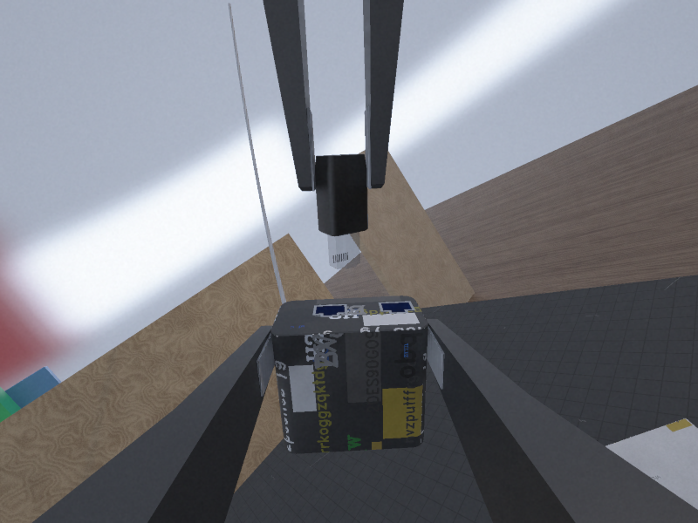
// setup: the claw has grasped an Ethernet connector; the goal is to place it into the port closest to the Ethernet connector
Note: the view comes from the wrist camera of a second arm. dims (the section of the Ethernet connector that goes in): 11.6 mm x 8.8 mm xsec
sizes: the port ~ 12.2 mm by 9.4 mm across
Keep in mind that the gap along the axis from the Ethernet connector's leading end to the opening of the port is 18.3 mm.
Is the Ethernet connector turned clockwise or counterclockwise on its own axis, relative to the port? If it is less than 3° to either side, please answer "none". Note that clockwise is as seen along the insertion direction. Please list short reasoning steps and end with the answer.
Across its tip, its midline runs from (333, 267) to (356, 261)
Matched to the port, that would run from (331, 265) to (358, 264)
So it's rolled about 31° counterclockwise
Final answer: Counterclockwise

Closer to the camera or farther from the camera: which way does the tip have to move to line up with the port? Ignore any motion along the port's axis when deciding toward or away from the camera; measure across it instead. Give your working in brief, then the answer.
Tip at (344, 264), port at (330, 309)
Gap along the axis ≈ 18.3 mm
Pushed straight in, it lands at (346, 303)
Its miss has a component of 4.7 px farther from the camera
Scale that way ≈ 0.97 px/mm
Offset = 4.7 / 0.97 = 4.8 mm
Final answer: Closer

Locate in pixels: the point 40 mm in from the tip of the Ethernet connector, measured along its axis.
(340, 167)
